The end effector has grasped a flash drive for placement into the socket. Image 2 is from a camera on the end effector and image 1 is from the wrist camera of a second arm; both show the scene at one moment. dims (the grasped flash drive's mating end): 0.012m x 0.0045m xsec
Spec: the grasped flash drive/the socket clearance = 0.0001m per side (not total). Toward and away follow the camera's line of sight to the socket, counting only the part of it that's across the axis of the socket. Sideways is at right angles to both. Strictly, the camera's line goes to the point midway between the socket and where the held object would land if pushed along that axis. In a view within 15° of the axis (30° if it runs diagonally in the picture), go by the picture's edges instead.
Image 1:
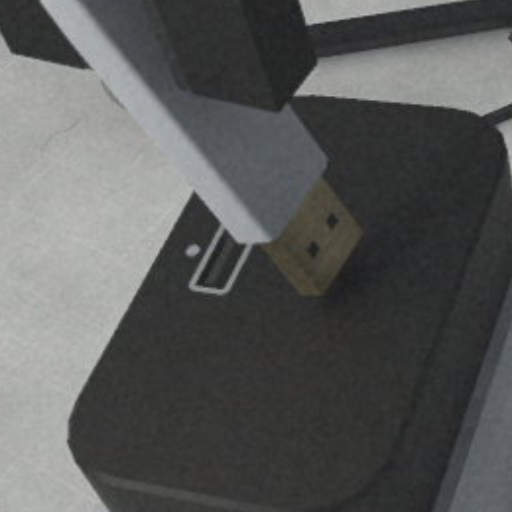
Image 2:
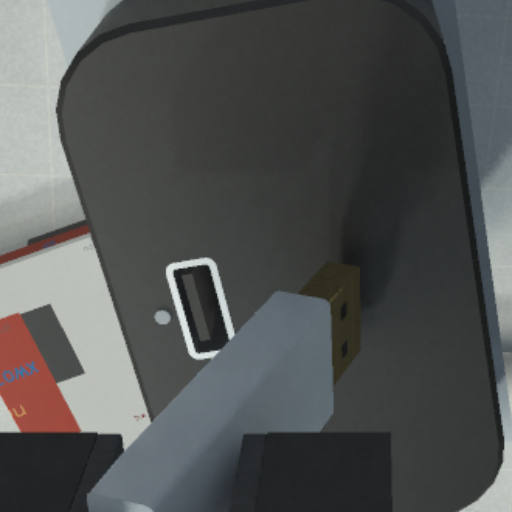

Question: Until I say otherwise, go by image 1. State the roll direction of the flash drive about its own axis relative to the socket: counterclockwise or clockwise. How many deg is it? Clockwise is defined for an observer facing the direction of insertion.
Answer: 10° clockwise
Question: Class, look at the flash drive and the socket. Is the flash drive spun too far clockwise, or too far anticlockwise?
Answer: clockwise
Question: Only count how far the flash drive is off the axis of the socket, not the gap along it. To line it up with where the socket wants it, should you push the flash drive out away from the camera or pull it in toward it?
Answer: Push out
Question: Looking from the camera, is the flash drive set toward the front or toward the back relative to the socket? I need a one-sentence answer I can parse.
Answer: It is set toward the front.
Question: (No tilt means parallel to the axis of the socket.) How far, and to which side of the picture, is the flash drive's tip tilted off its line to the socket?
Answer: 16° to the right
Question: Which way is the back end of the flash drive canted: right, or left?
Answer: It's canted left.
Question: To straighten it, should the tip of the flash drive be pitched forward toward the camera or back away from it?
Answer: The tip should be pitched back away from the camera.
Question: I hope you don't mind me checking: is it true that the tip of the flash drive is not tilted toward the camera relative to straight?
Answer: No
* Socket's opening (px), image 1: (225, 256)
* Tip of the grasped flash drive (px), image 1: (333, 264)
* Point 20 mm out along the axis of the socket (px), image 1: (183, 156)
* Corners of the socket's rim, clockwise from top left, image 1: (227, 224), (255, 227), (223, 290), (194, 285)
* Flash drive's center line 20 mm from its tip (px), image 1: (251, 159)
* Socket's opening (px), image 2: (202, 309)
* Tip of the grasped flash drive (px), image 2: (344, 306)
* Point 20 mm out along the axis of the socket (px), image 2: (183, 390)
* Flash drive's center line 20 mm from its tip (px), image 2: (277, 387)
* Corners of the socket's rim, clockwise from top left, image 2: (171, 269), (208, 263), (231, 348), (196, 353)
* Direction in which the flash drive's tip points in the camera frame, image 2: [0.35, -0.50, 0.79]
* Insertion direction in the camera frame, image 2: [-0.02, -0.50, 0.86]
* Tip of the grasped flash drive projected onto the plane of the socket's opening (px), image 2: (344, 295)
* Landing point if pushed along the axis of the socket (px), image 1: (338, 278)
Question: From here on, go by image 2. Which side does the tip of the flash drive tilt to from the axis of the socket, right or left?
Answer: Right
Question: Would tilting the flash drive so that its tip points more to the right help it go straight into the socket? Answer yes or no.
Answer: no
